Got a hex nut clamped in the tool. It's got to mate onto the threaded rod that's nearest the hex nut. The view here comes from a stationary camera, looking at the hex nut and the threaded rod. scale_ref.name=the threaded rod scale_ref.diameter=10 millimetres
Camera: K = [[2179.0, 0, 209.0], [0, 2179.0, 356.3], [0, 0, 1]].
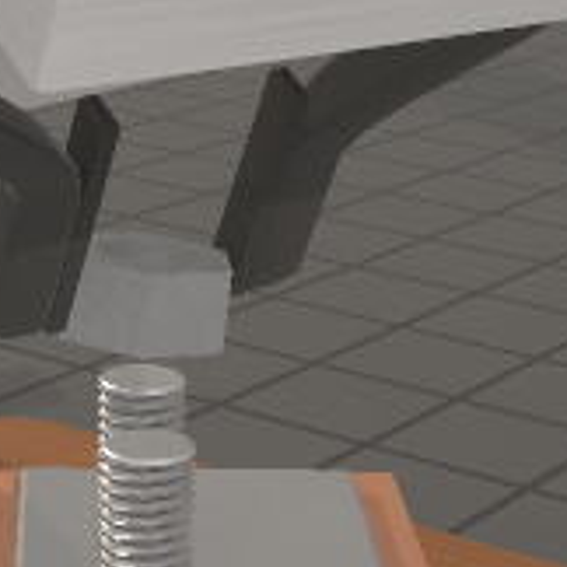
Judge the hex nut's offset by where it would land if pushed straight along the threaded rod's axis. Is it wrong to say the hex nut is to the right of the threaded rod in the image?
Yes
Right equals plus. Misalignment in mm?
-1.2 mm
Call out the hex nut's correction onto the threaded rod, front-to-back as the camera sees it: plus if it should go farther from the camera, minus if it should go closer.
+1.6 mm
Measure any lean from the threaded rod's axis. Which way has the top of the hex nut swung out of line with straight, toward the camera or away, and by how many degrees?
Away from the camera, 3°
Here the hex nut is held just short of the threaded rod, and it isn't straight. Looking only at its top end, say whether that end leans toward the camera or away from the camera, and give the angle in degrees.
Away from the camera, 3°
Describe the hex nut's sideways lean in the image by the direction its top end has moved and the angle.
Right, 5°
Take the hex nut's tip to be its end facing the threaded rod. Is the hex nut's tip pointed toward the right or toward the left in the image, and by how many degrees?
Toward the left, 5°
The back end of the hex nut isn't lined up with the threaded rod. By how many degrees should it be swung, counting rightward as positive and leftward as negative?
-5°
